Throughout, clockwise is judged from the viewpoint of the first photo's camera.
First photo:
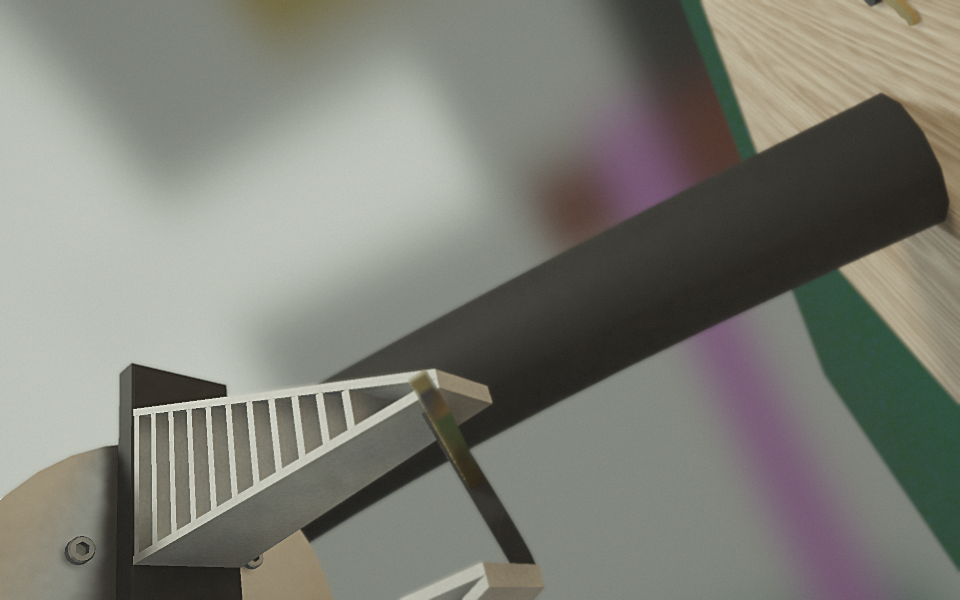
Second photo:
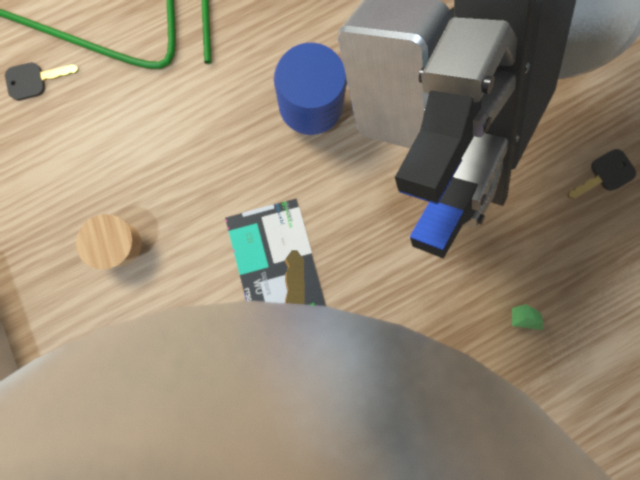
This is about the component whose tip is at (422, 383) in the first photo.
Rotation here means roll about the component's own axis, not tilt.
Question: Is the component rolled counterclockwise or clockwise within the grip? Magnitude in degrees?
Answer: counterclockwise, 16.1 degrees
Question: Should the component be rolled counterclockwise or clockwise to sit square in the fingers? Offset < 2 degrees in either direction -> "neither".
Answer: clockwise
